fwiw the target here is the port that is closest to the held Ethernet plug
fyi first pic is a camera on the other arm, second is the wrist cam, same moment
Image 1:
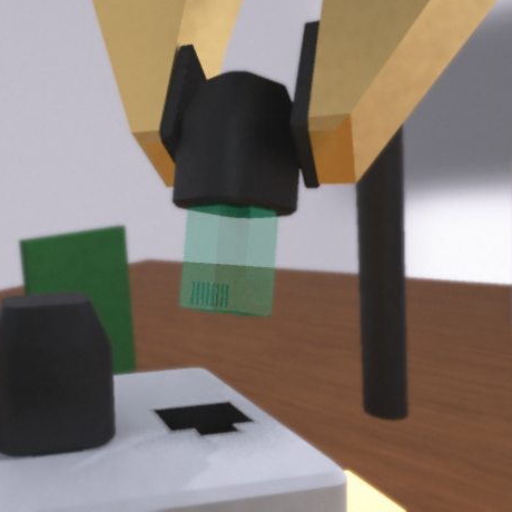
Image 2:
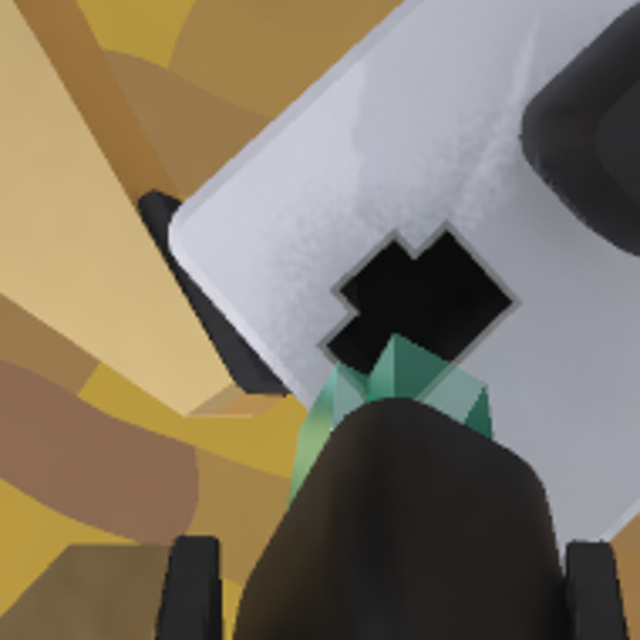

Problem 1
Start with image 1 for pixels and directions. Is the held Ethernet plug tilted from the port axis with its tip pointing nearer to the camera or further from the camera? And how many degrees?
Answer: Nearer, 9.7°

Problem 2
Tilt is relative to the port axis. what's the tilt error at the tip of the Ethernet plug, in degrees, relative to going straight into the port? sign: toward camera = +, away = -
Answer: +9.7°

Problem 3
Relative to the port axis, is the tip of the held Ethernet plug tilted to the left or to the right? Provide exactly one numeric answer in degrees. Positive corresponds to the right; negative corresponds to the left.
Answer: -5.3

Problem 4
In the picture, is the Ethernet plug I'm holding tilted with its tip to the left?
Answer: Yes

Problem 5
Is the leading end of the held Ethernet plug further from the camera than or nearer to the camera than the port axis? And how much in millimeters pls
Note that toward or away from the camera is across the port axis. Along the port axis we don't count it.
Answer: Further, 4 mm

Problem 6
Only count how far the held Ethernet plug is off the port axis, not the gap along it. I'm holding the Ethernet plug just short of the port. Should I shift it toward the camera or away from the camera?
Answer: I should shift it toward the camera.

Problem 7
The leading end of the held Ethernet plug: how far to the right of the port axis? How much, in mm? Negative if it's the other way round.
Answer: 3

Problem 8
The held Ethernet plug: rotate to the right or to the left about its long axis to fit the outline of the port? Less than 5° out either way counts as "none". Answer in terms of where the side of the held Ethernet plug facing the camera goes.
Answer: Left
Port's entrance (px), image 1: [201, 415]
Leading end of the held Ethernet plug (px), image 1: [225, 311]
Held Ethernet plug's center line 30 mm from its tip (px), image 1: [240, 111]
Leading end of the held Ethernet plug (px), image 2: [395, 435]
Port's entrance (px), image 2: [419, 323]
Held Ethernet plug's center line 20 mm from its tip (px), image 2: [393, 610]
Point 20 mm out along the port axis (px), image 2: [437, 380]
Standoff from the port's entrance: 15 mm
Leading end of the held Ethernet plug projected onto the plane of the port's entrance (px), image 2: [387, 386]
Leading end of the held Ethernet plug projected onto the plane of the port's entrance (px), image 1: [226, 408]

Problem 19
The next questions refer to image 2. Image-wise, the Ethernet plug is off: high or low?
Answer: Low

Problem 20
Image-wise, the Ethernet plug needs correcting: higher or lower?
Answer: Higher
